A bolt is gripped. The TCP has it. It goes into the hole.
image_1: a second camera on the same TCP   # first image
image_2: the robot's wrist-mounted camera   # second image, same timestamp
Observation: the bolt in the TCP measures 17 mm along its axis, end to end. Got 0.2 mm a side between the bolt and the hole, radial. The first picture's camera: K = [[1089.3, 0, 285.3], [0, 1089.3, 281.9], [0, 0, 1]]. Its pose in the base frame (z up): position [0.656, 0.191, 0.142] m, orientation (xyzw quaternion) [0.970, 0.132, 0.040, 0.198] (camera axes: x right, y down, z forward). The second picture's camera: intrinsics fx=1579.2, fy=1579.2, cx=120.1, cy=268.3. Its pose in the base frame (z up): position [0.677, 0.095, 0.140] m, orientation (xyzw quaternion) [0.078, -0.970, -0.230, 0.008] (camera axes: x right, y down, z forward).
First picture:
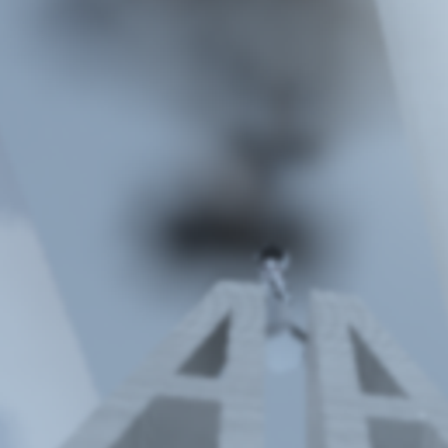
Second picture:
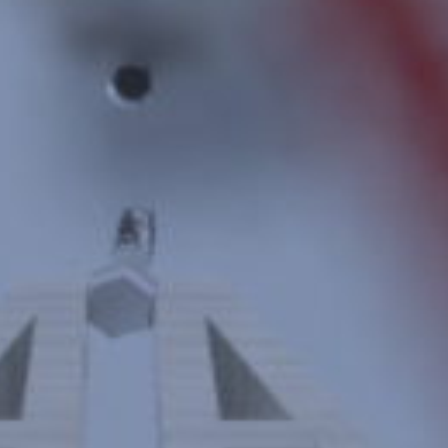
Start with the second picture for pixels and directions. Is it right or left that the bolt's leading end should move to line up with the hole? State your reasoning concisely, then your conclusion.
Tip at (139,222), hole at (132,85)
Gap along the axis ≈ 16.8 mm
Pushed straight in, it lands at (141,141)
Its miss has a component of 11.0 px right
Scale that way ≈ 11.65 px/mm
Offset = 11.0 / 11.65 = 0.9 mm
=> left

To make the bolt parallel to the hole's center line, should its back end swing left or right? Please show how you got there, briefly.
Tip at (139,222)
10 mm back along its center line: (128,269)
If it were straight, that would be at (137,281)
The difference has a component of 9.5 px left
At about 14.03 px/mm, that's 9.5 / 14.03 = 0.7 mm
Its back end leans asin(0.7 / 10) = 4° that way, so its tip points right
=> right

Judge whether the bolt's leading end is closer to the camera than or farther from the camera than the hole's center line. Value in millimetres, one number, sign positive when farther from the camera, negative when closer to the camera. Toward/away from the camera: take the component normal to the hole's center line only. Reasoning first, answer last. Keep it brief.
The second picture: tip at (139,222), hole at (132,85)
The first picture: tip at (271,272), hole at (271,258)
Let g be the gap along the axis, d the offset away from the second picture's camera, and s the offset to the right in the second picture
s ≈ 0.9 mm
In the second picture it looks 10.5 mm out along the axis: 0.34 g + 0.94 d - 0.01 s = 10.5
In the first picture it looks 1.5 mm out along the axis: 0.38 g - 0.91 d - 0.16 s = 1.5
Solving: g = 16.7 mm, d = 5.2 mm
=> 5.2

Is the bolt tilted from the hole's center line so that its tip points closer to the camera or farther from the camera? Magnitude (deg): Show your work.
If it were straight, the bolt would be seen about 25° from end-on
It's seen about 20° from end-on
Its back end leans 25 - 20 = 5° closer to the camera, so its tip points farther from the camera
=> 5° farther
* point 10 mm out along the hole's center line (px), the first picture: (272,289)
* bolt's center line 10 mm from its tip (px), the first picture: (278,317)
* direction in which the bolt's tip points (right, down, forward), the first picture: [-0.08, -0.48, 0.87]
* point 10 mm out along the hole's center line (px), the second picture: (130,128)
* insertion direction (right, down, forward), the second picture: [0.02, -0.45, 0.89]
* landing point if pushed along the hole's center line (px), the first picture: (270,220)

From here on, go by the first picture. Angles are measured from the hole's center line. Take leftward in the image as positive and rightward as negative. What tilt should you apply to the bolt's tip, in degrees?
-3°

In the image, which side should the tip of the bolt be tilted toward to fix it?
Right
